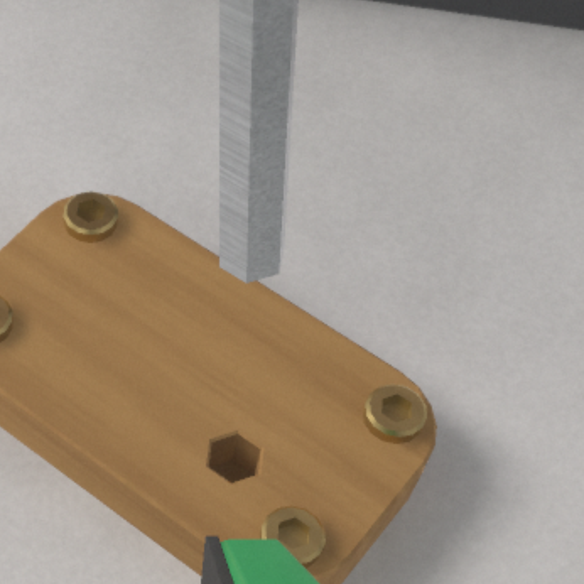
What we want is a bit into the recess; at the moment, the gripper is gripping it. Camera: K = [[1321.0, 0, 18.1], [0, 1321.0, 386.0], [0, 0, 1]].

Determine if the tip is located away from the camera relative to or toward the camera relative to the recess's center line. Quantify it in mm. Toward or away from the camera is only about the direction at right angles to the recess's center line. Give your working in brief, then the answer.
Tip at [251, 260], recess at [235, 456]
Gap along the axis ≈ 39.9 mm
Pushed straight in, it lands at [207, 494]
Its miss has a component of 42.8 px toward the camera
Scale that way ≈ 8.66 px/mm
Offset = 42.8 / 8.66 = 4.9 mm
Answer: toward, 4.9 mm
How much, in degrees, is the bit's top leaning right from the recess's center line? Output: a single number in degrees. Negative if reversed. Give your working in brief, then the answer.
Tip at [251, 260]
20 mm back along its center line: [257, 51]
If it were straight, that would be at [288, 69]
The difference has a component of 33.8 px left
At about 16.03 px/mm, that's 33.8 / 16.03 = 2.1 mm
Its top leans asin(2.1 / 20) = 6° that way, so its tip points right
Answer: -6
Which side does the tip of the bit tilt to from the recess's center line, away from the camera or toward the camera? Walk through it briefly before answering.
Tip at [251, 260]
20 mm back along its center line: [257, 51]
If it were straight, that would be at [288, 69]
The difference has a component of 15.1 px away from the camera
At about 11.6 px/mm, that's 15.1 / 11.6 = 1.3 mm
Its top leans asin(1.3 / 20) = 4° that way, so its tip points toward the camera
Answer: toward
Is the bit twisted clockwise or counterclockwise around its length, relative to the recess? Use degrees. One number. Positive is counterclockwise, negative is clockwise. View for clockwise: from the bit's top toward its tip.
-4
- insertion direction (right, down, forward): [0.04, 0.51, 0.86]
